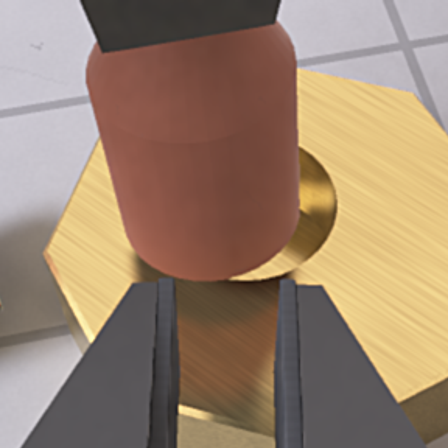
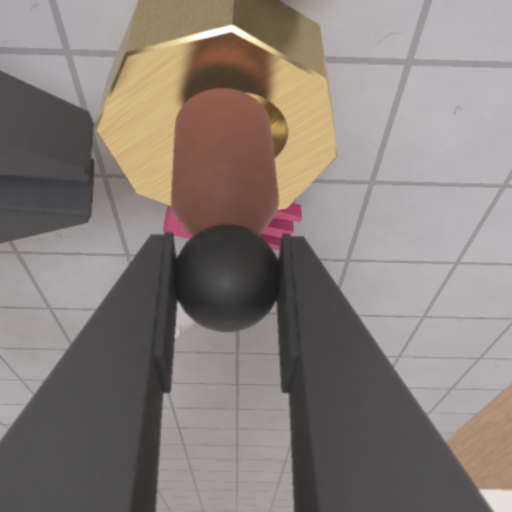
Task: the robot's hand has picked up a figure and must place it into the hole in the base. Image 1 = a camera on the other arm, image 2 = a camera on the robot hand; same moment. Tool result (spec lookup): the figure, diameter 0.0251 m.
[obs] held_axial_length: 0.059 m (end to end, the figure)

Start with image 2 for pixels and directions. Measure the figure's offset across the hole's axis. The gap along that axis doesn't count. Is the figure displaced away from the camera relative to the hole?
No
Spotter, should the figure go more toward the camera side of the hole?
No
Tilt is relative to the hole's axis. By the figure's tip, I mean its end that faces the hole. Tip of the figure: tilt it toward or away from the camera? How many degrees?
Toward, 2°
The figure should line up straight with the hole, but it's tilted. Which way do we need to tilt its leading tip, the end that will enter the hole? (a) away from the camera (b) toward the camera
b
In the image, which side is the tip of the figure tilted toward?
Left
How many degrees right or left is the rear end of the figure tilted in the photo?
3° right.
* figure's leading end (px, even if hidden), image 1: (211, 211)
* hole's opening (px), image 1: (246, 203)
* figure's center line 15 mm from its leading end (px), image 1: (200, 135)
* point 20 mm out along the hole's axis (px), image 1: (243, 108)
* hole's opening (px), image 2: (239, 134)
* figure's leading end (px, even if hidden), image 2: (223, 129)
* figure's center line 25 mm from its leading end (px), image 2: (225, 199)
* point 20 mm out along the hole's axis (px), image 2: (237, 187)
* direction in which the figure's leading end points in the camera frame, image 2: [-0.05, -0.82, 0.57]
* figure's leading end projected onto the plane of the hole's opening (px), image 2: (223, 116)
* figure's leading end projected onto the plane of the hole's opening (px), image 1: (213, 232)
